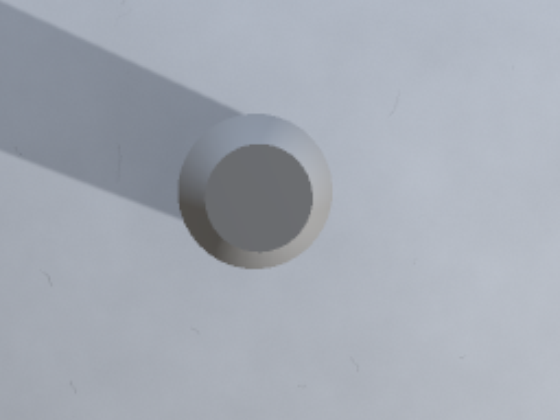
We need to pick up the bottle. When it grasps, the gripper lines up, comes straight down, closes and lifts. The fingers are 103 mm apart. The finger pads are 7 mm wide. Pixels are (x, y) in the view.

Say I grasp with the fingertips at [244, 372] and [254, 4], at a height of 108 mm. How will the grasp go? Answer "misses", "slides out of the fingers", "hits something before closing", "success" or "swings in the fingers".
success
